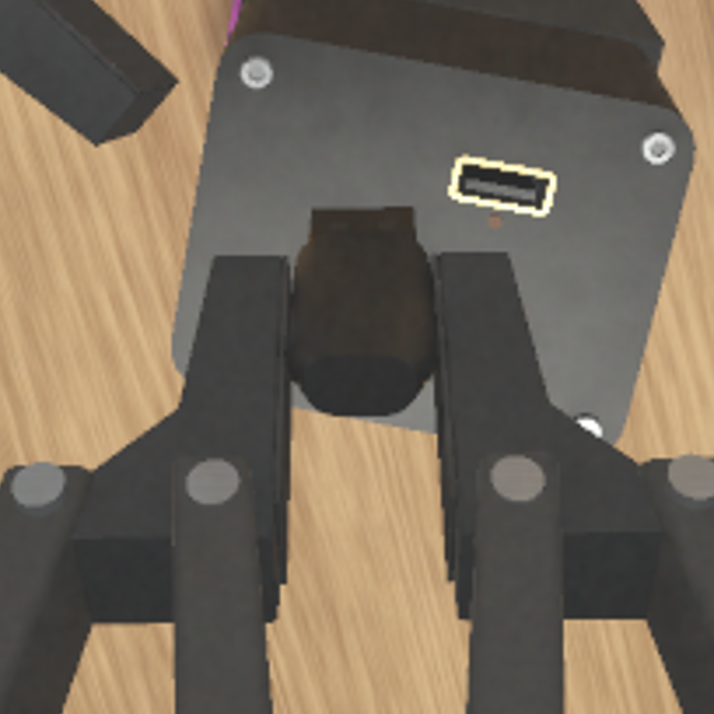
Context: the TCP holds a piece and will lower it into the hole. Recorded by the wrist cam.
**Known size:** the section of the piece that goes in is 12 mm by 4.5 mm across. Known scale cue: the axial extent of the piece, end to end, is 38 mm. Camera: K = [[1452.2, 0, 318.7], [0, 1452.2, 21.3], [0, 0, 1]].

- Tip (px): (363, 224)
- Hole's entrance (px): (502, 186)
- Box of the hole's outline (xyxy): [455, 161, 550, 210]
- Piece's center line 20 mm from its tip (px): (361, 300)
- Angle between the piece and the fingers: 21°
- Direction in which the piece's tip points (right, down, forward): [0.04, -0.26, 0.97]
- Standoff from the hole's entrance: 29.3 mm
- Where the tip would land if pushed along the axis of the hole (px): (368, 141)
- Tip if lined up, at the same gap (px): (519, 276)
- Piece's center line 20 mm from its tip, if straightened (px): (358, 299)
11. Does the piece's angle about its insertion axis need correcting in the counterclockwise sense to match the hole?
No.
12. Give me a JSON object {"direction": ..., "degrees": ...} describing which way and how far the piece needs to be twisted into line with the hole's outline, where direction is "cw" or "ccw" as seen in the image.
{"direction": "cw", "degrees": 12}
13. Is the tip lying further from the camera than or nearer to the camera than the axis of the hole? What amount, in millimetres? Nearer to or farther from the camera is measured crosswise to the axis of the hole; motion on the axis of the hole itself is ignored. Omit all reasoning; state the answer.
7.7 mm nearer
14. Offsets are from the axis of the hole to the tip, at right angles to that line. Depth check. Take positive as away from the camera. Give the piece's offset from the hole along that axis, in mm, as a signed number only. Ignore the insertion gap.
-7.7
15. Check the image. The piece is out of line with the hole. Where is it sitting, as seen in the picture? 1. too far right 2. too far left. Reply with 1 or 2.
2
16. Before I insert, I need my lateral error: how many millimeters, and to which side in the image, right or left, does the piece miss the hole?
17.8 mm, left
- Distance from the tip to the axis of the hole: 19.4 mm
